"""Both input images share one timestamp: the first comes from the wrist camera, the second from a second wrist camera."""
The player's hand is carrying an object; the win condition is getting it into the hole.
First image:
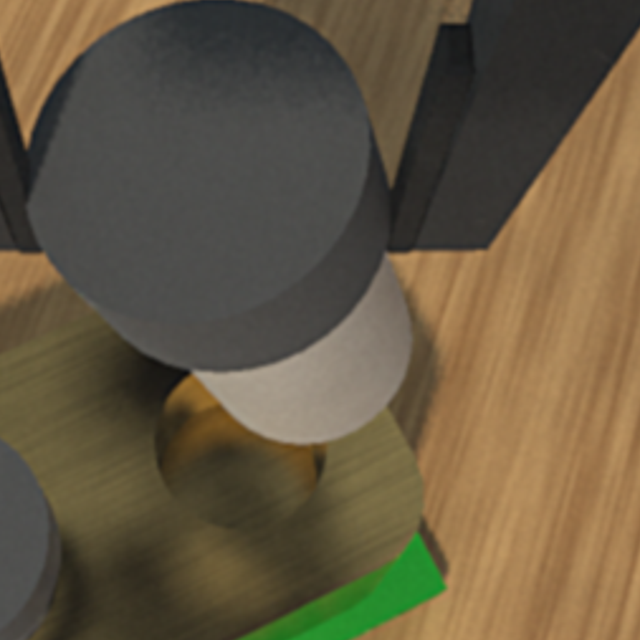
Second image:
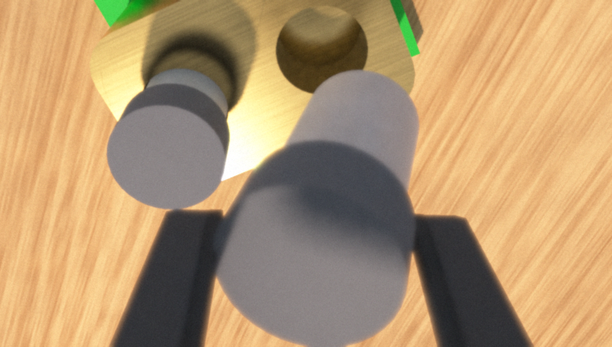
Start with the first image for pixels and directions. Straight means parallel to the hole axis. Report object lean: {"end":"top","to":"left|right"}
{"end":"top","to":"left"}
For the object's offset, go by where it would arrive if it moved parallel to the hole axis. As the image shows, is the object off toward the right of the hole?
Yes
